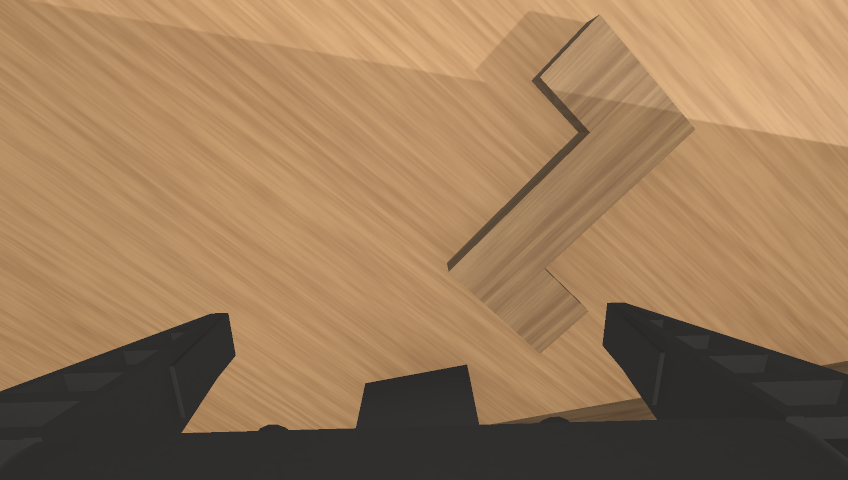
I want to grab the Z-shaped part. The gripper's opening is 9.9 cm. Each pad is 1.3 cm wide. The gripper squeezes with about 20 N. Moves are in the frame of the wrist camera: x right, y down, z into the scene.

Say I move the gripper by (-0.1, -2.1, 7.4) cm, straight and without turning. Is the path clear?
No

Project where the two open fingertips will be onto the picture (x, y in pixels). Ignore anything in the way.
(310, 248) and (527, 242)

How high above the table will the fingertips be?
-0.4 cm
